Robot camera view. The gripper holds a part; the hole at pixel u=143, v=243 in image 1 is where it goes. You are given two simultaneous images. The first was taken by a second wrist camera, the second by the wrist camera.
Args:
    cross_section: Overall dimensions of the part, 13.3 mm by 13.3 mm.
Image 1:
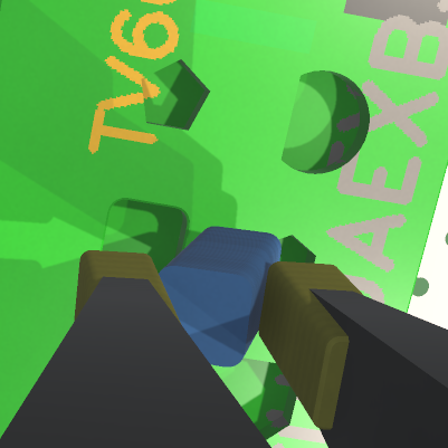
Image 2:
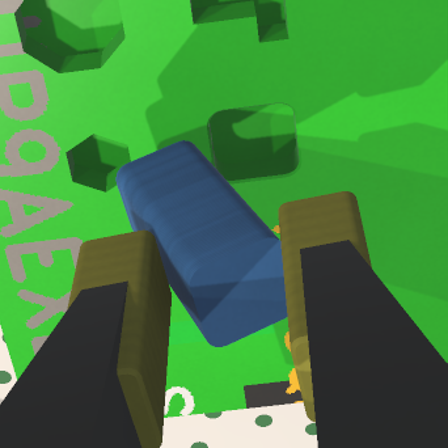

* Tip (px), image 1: [237, 269]
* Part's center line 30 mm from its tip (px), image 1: [201, 315]
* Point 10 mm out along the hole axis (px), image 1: [151, 253]
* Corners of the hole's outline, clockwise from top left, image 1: [112, 197], [190, 210], [174, 287], [97, 274]
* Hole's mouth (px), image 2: [254, 144]
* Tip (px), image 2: [164, 188]
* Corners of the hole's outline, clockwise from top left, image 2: [207, 113], [294, 102], [300, 173], [217, 183]
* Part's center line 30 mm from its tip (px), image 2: [242, 290]
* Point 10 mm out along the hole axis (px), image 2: [259, 180]
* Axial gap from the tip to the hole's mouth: 9 mm
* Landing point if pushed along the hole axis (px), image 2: [163, 154]
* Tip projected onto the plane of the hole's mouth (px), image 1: [226, 258]
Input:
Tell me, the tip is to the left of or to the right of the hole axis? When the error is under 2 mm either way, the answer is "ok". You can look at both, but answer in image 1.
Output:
Right
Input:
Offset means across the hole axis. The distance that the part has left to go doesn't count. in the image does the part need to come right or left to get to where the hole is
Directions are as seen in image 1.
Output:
left
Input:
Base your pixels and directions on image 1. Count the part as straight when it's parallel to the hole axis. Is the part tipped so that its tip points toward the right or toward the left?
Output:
Its tip points toward the right.
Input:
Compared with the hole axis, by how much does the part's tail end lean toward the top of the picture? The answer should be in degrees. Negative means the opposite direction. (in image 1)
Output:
-1
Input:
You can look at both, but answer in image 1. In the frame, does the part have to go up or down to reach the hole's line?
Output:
It has to go up in the frame.
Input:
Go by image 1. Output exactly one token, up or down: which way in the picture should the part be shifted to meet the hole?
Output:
up
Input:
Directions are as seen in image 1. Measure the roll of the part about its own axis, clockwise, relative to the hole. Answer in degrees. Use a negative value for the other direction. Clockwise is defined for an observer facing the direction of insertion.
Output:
-6
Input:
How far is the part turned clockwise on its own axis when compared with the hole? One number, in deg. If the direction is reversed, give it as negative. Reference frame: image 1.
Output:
-6
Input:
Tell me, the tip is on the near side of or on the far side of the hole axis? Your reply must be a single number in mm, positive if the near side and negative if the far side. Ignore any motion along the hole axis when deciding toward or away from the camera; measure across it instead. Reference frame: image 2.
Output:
-1
